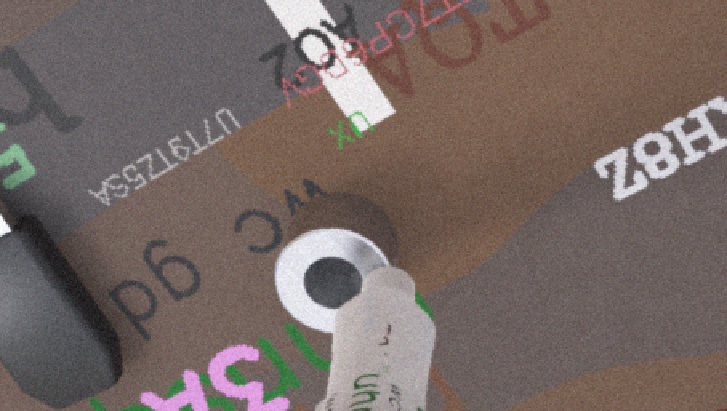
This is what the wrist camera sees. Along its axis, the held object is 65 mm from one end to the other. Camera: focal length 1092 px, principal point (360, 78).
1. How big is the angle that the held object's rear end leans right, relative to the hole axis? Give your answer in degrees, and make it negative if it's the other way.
0
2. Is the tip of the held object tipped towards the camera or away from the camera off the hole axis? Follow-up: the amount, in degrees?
3° towards
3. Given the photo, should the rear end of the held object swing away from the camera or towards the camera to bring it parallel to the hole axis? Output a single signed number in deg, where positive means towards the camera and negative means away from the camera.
3
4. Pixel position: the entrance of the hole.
(333, 283)
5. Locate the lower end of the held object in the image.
(389, 287)
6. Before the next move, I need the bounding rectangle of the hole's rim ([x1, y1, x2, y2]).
[303, 256, 363, 309]
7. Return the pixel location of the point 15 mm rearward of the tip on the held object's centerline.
(382, 348)
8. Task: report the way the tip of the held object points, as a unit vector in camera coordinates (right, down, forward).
[0.09, -0.40, 0.91]
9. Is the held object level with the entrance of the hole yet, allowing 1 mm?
Yes
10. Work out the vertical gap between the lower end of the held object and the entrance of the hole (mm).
0.4
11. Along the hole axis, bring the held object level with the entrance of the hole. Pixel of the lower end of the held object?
(389, 286)
